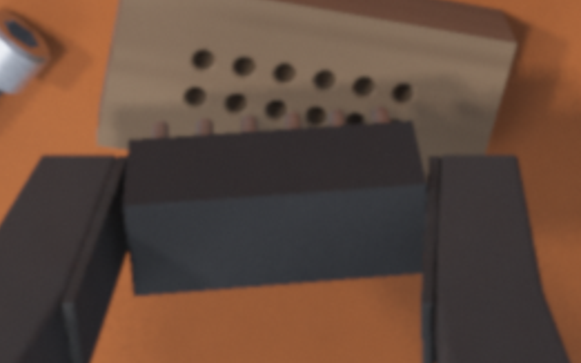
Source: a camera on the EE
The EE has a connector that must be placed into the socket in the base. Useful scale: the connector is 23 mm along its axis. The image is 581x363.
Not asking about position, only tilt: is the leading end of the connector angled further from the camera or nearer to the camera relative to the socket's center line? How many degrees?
1° nearer
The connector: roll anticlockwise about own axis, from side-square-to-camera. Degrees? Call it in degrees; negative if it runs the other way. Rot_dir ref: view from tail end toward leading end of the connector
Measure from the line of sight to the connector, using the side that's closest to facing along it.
0
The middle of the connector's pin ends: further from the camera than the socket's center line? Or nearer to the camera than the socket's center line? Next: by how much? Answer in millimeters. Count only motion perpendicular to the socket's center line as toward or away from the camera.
2 mm nearer
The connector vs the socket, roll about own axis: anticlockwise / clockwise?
Anticlockwise
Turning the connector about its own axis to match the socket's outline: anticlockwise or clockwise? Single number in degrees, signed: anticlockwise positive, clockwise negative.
-15
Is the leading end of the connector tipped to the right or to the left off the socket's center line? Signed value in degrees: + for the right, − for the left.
2
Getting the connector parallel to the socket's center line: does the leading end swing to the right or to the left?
Left
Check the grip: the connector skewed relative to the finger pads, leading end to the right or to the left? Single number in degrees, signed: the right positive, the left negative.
-8
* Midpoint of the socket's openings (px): (301, 95)
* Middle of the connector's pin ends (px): (272, 140)
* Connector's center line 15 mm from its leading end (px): (277, 204)
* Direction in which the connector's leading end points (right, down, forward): [-0.14, -0.46, 0.88]
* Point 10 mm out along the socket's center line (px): (307, 131)
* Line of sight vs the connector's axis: 28°
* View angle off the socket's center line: 26°
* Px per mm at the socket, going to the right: 8.0
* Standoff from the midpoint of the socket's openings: 14 mm
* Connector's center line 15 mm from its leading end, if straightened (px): (280, 202)
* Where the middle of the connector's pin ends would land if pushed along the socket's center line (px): (265, 89)
